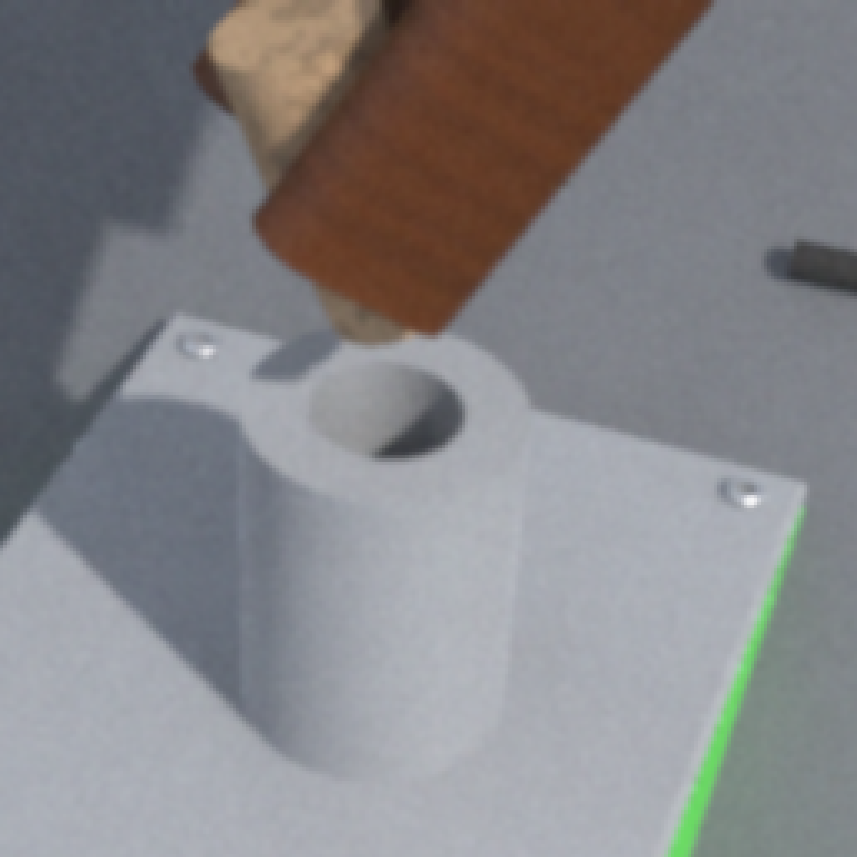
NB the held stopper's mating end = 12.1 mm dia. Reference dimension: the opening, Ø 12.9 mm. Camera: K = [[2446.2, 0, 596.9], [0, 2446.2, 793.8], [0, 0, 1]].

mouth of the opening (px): (386, 410)
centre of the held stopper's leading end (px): (392, 309)
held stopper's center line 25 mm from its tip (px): (294, 22)
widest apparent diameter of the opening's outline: 157 px
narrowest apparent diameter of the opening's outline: 97 px
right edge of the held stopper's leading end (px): (450, 297)
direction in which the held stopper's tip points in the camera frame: [0.22, 0.69, 0.69]
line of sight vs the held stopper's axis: 59°
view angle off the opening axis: 52°
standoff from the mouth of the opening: 10.0 mm
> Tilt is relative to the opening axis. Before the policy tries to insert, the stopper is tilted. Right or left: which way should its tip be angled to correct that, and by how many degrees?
Left, 19 degrees
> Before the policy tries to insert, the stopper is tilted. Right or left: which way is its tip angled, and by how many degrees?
Right, 19 degrees
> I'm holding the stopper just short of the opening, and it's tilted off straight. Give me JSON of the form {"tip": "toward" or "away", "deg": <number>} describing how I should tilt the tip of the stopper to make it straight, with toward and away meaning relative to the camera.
{"tip": "away", "deg": 2}
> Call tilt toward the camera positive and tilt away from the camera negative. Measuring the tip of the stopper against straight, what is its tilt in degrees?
+2°
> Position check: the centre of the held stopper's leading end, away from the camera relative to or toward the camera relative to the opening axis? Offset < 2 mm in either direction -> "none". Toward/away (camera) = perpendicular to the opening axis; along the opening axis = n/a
none
